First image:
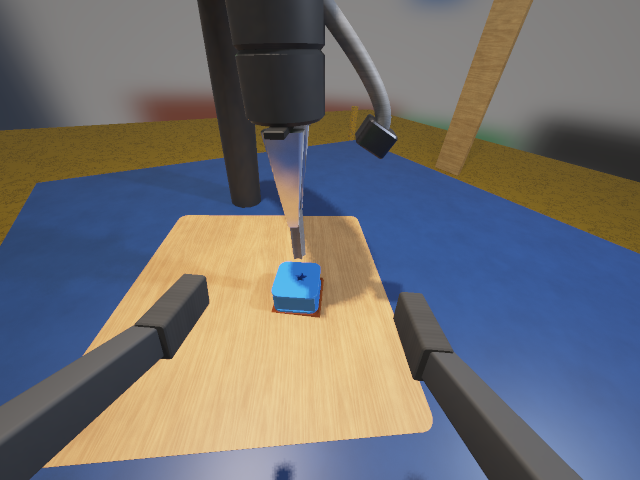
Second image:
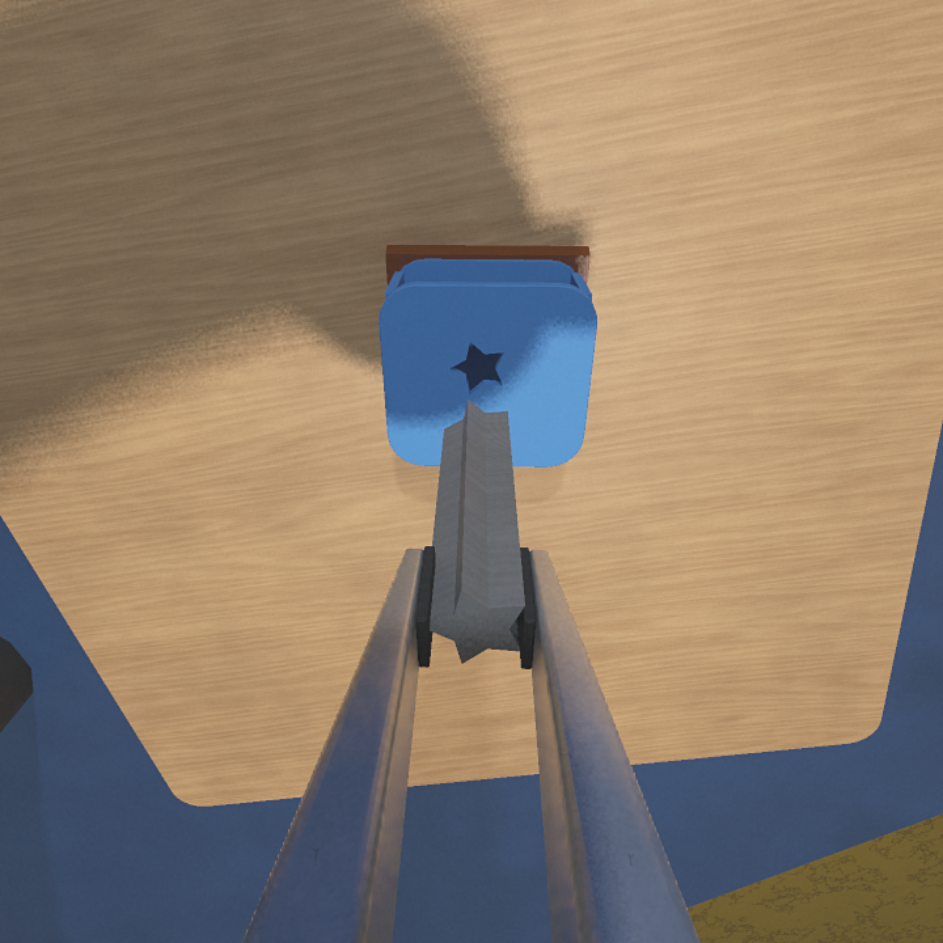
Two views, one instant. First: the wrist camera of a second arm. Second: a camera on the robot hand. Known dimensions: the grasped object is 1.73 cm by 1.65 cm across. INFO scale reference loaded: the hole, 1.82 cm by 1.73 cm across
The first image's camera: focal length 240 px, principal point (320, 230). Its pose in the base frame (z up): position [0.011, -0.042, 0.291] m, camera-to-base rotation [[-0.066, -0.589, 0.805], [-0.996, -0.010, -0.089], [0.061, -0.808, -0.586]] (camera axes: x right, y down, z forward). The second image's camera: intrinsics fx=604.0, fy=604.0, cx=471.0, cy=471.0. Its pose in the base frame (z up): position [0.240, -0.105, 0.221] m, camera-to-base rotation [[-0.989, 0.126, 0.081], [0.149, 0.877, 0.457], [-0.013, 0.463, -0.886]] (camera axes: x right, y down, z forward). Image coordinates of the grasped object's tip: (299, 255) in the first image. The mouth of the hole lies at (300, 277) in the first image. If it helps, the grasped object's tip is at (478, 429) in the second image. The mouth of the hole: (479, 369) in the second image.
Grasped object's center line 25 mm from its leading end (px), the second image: (478, 481)
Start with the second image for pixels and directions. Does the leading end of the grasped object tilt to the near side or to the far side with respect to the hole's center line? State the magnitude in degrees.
1 degree to the near side
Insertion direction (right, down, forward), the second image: [0.01, -0.53, 0.85]
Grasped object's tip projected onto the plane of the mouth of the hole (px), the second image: (479, 369)
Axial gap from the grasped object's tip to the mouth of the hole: 40.4 mm
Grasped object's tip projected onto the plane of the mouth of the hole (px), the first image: (300, 277)
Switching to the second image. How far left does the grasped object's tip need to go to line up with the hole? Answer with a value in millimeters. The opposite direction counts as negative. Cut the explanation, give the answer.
0.0
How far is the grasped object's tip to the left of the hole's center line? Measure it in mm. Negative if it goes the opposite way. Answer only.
0.0
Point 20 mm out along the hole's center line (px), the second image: (479, 395)
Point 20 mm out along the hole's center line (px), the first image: (300, 266)
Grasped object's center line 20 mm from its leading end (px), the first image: (297, 243)
